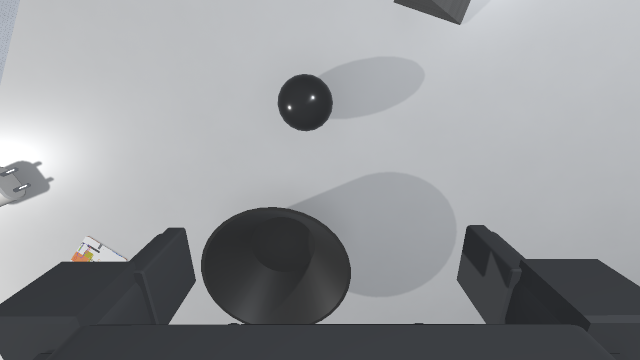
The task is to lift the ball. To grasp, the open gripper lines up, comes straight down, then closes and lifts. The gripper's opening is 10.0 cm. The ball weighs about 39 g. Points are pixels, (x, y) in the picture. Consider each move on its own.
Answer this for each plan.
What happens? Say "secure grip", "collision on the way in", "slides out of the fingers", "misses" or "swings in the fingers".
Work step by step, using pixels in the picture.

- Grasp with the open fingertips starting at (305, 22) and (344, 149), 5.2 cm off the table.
Way in: clear.
Between the pads: nothing. They close 0.5 cm short of it.
Answer: misses

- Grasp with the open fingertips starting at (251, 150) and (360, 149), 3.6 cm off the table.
Way in: clear.
Between the pads: nothing. They close 0.8 cm to the side of it.
Answer: misses

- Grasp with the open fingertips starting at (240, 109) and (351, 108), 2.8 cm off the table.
Way in: clear.
The fingers overlap it by 2.2 cm from their tips.
Width at the pads: 4.8 cm
Once gripped, the pads press on it about 10° from head-on.
Weight: about 39 g
Center of mass: (305, 103), 0.4 cm horizontally from the middle of where it's gripped
The pads can hold that.
Answer: secure grip

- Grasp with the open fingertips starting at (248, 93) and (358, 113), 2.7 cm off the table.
Way in: clear.
The fingers overlap it by 2.2 cm from their tips.
Width at the pads: 4.8 cm
Once gripped, the pads press on it about 10° from head-on.
Weight: about 39 g
Center of mass: (305, 103), 0.1 cm horizontally from the middle of where it's gripped
The pads can hold that.
Answer: secure grip

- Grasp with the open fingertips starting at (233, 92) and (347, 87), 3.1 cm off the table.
Way in: clear.
The fingers overlap it by 1.9 cm from their tips.
Width at the pads: 4.7 cm
Once gripped, the pads press on it about 15° from head-on.
Weight: about 39 g
Center of mass: (305, 103), 1.2 cm horizontally from the middle of where it's gripped
The pads can hold that.
Answer: secure grip
